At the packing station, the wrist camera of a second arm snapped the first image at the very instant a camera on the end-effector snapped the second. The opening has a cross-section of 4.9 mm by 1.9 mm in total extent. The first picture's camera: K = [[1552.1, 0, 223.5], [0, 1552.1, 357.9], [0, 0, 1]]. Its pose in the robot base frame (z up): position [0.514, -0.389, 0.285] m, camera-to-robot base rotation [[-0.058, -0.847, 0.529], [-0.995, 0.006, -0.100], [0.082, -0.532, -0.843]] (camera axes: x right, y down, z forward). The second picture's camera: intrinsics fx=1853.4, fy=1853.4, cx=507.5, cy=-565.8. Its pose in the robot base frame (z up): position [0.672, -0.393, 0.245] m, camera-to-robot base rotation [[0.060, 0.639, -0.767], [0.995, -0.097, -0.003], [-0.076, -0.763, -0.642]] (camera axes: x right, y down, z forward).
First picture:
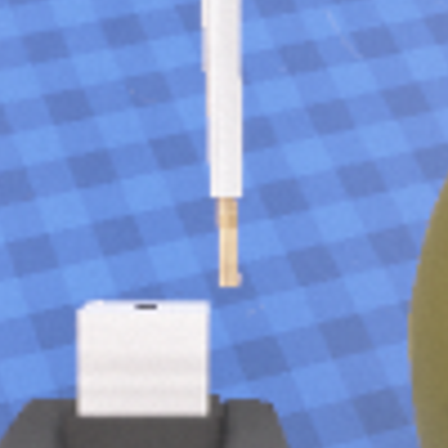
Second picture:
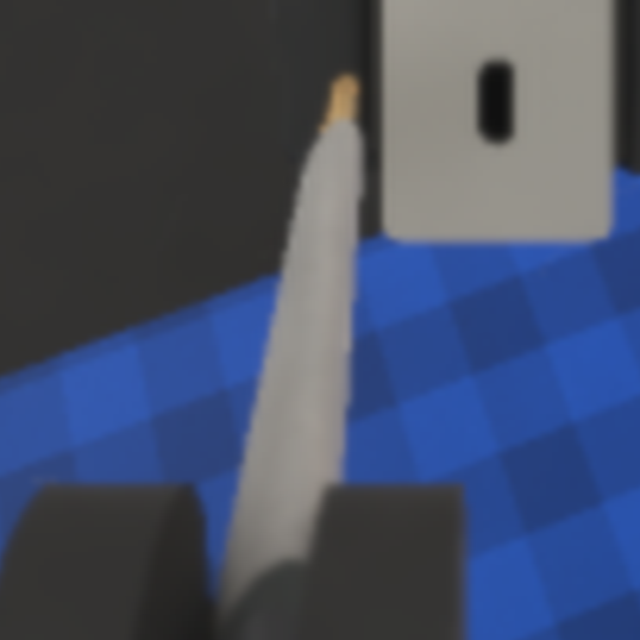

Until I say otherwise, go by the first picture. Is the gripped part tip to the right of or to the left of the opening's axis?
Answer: right

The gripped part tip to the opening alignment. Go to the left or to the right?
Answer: left

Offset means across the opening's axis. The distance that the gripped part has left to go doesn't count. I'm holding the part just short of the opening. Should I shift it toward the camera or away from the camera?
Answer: I should shift it away from the camera.

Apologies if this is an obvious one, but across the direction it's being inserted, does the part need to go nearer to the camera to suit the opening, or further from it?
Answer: further

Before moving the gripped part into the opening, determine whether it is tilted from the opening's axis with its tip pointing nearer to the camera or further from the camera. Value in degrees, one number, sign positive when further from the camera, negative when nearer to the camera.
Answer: 0

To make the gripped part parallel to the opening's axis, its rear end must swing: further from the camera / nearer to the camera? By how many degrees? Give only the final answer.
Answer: 0 degrees
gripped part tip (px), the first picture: (229, 286)
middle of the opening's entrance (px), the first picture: (145, 306)
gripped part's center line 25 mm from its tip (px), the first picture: (222, 59)
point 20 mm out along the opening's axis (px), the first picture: (145, 126)
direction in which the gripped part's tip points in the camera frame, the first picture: [0.03, 0.99, 0.11]
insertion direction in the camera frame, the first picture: [-0.01, 0.99, 0.11]
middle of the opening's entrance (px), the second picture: (496, 102)
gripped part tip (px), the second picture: (339, 110)
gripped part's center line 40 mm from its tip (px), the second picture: (283, 524)
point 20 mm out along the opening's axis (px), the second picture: (494, 257)
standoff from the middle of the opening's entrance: 2 mm
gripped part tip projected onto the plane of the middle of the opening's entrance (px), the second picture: (343, 94)
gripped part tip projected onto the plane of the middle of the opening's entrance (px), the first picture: (229, 307)
